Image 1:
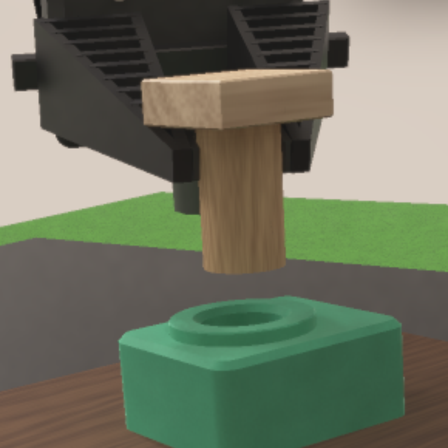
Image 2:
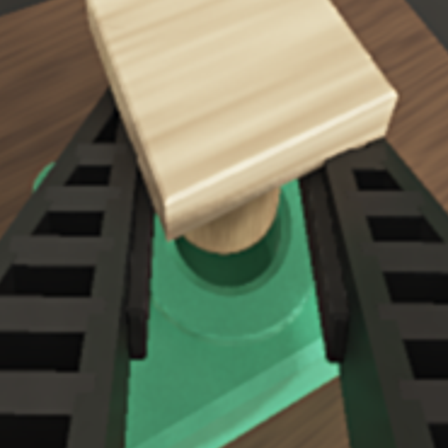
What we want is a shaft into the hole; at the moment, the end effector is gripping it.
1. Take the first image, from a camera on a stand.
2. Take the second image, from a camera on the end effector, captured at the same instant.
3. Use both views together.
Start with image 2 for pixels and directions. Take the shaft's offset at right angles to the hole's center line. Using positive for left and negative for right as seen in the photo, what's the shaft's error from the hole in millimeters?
+2 mm
